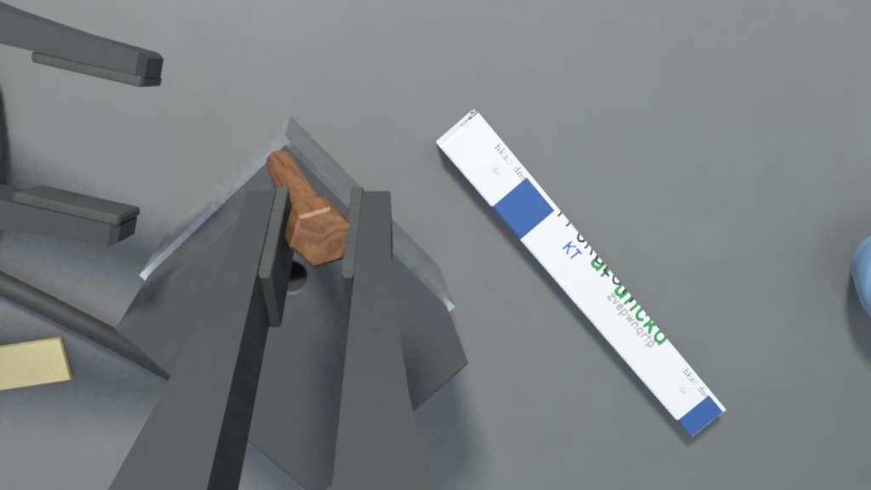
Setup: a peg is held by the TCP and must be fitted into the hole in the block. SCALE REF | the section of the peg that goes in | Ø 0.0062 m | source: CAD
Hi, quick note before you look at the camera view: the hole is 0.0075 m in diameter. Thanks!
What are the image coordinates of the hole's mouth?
[291, 277]

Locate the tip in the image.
[279, 163]

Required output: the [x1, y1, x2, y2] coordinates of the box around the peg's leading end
[268, 152, 290, 174]

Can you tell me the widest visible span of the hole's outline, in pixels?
33

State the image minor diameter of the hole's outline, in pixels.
30

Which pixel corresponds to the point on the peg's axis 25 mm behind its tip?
[293, 188]

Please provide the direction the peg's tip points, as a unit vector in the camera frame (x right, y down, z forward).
[-0.28, -0.28, 0.92]

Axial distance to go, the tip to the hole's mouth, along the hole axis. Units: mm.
1 mm

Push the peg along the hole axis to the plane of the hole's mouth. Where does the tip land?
[279, 163]

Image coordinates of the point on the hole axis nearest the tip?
[291, 278]

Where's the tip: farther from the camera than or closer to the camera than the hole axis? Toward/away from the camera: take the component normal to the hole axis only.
closer

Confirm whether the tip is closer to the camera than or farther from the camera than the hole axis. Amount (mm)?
26 mm closer

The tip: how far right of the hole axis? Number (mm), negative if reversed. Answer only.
-7

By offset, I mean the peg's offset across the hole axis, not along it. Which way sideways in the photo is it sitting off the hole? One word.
left

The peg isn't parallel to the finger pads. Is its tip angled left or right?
left

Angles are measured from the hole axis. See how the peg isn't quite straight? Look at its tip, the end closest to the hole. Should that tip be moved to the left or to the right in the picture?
Right

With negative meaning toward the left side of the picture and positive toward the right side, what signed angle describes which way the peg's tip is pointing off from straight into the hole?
-9°
